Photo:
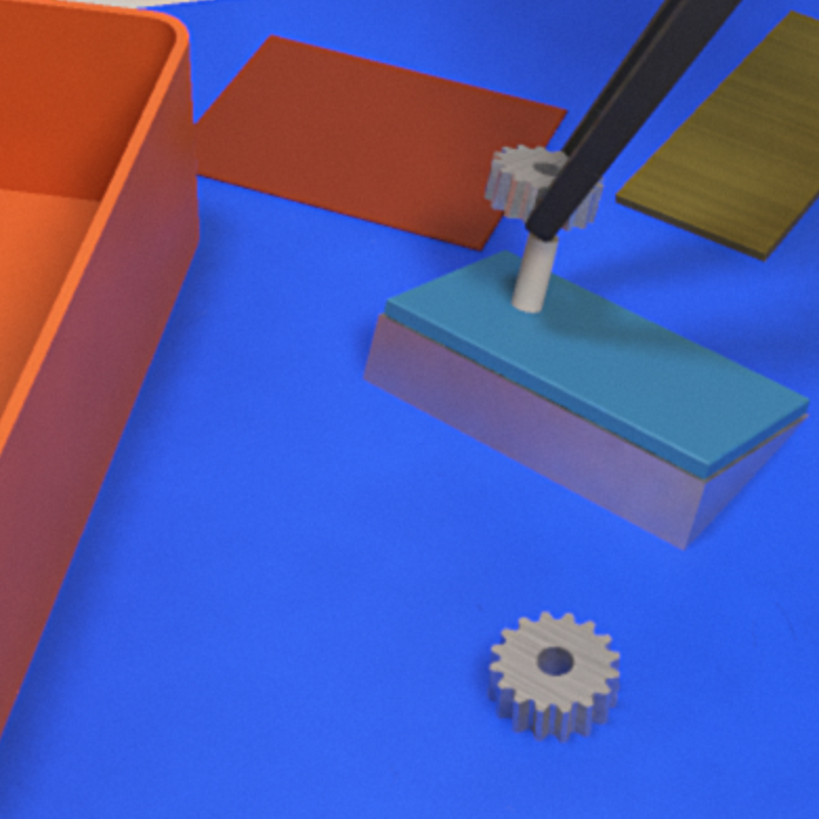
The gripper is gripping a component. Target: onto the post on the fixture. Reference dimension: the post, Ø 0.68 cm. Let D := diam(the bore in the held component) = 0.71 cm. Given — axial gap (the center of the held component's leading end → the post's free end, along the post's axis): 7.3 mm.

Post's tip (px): (544, 235)
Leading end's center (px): (539, 205)
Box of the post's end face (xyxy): [528, 228, 559, 243]
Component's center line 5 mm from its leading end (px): (545, 184)
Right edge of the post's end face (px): (559, 239)
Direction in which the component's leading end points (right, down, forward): [-0.24, 0.89, 0.39]
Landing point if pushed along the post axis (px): (531, 236)
